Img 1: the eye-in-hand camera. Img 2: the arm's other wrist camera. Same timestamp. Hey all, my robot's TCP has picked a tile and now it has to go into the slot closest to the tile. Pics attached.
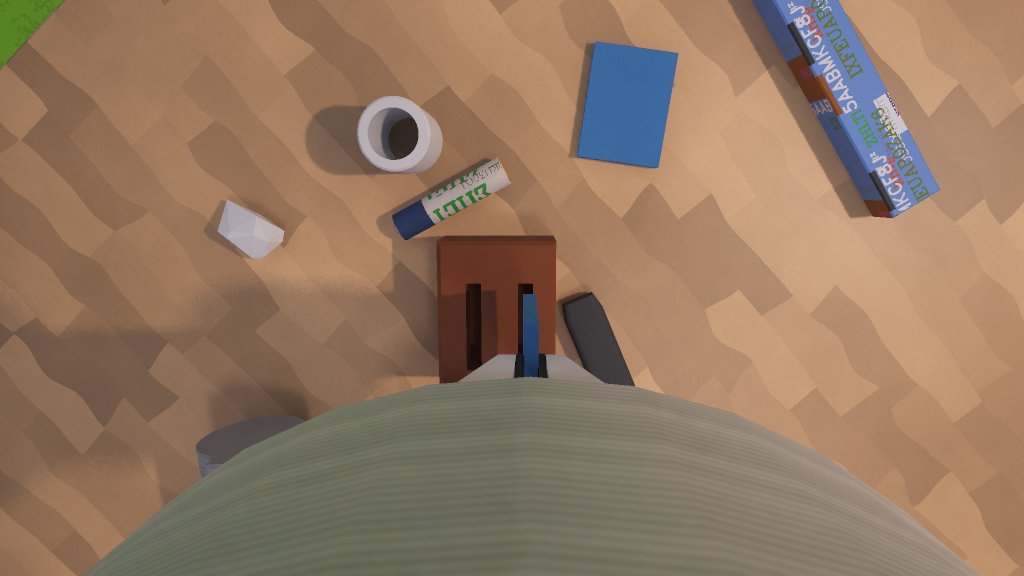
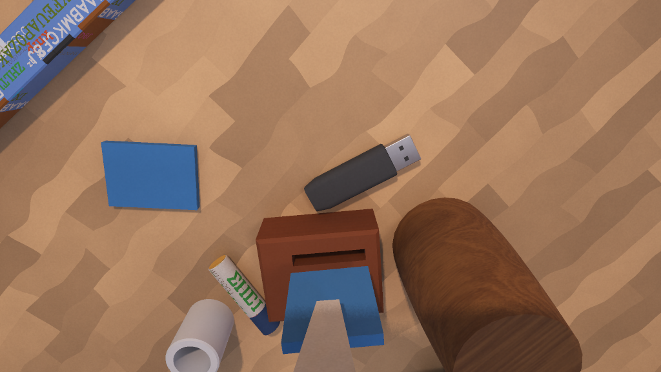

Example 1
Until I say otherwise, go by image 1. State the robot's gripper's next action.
Move the tile 1.3 mm to the left. Then slide it straight in.
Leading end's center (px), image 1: (529, 339)
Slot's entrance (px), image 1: (525, 327)
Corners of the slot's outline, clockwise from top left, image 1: (517, 283), (533, 283), (532, 370), (517, 370)
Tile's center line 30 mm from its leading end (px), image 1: (530, 367)
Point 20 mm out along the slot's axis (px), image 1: (525, 341)
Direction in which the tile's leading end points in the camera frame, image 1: [0.01, -0.17, 0.98]
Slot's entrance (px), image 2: (328, 257)
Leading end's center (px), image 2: (329, 273)
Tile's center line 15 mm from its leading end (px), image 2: (330, 295)
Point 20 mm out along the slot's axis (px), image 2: (329, 283)
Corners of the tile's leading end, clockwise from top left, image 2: (290, 272), (367, 265), (368, 274), (292, 282)
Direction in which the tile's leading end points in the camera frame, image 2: [-0.02, -0.30, 0.95]
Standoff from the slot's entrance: 15.3 mm
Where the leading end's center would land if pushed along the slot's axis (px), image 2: (329, 254)
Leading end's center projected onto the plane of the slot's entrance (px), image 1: (529, 328)
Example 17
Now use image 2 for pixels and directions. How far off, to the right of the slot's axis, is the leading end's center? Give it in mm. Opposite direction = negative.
0.3
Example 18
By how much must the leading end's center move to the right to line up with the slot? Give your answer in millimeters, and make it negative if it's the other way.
-0.3
